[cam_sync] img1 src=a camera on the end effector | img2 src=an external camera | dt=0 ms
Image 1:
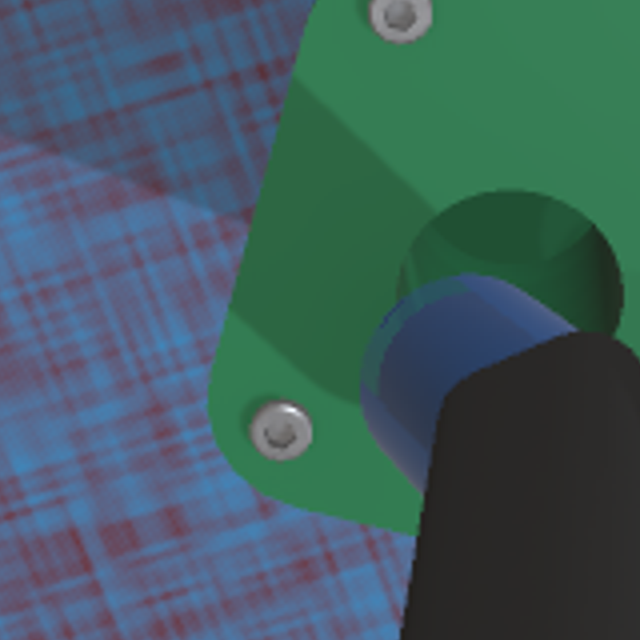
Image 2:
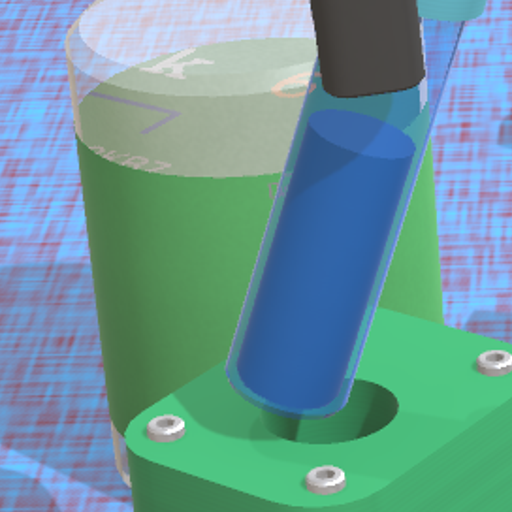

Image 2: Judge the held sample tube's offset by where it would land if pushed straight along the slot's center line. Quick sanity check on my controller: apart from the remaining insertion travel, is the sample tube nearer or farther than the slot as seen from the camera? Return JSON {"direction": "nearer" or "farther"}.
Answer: {"direction": "nearer"}
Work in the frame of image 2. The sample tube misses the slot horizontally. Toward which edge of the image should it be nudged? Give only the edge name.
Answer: right
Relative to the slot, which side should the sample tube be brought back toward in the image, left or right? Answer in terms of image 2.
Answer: Right
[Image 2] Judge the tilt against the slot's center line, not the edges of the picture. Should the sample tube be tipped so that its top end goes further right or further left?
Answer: left
